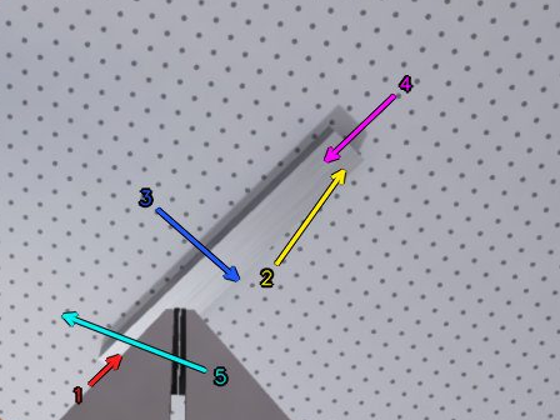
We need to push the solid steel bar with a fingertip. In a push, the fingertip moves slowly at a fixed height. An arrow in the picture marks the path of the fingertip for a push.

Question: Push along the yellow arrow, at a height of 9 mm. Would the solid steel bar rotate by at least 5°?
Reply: No
